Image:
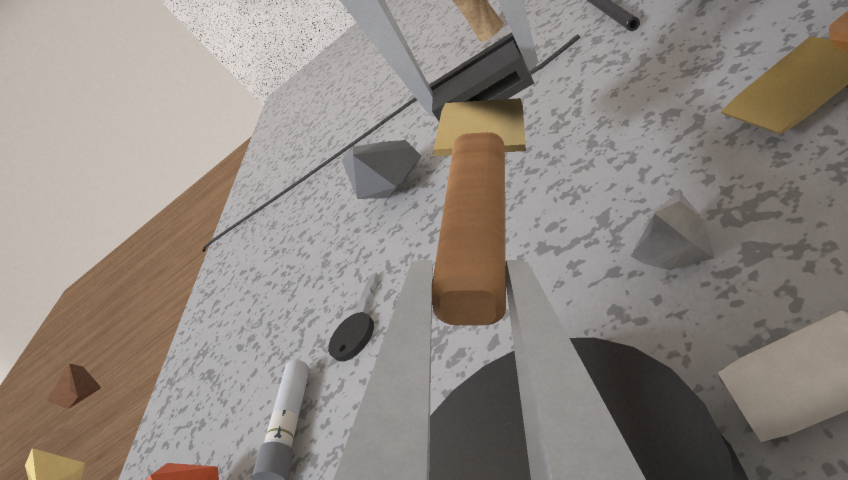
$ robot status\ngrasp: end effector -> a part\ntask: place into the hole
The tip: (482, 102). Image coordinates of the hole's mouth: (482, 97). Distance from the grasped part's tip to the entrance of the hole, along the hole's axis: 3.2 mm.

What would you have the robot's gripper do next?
Tilt the part's rear end 5° right, pivoting on its tip. Roll it 27° counterclockwise, as seen from its rear end. Then guide it straight in.

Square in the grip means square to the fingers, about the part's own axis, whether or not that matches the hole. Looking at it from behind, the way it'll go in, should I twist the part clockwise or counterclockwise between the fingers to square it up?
clockwise
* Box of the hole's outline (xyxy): [445, 71, 521, 122]
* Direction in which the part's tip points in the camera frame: [0.11, -0.57, 0.81]
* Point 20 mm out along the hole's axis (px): (486, 117)
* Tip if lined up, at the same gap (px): (483, 100)
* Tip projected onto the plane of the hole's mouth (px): (482, 99)
